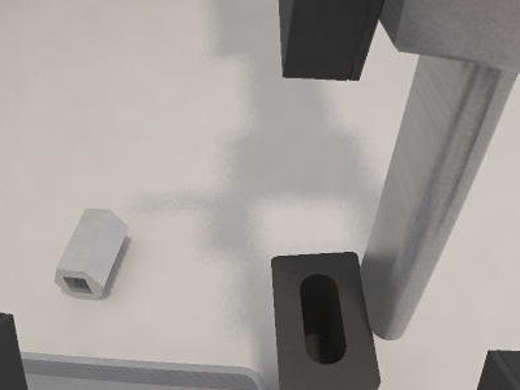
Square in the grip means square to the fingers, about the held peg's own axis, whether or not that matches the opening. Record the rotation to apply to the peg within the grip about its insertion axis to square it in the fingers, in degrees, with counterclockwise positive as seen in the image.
+2°
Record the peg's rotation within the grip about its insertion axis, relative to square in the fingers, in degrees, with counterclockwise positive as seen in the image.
-2°
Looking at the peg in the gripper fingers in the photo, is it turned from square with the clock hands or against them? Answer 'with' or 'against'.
with
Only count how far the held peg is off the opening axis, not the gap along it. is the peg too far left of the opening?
no
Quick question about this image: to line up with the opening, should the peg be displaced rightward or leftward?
It should be displaced leftward.
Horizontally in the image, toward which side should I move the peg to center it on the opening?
The left.
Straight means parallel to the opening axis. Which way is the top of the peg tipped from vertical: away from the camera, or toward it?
away
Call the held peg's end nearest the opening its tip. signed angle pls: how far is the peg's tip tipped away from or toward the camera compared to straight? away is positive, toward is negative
-5°
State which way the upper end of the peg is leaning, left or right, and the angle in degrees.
Right, 4 degrees
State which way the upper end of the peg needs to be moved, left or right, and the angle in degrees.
Left, 4 degrees
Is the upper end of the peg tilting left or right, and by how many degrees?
Right, 4 degrees
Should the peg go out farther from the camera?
No
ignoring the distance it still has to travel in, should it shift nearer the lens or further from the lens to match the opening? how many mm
nearer the lens, 7 mm
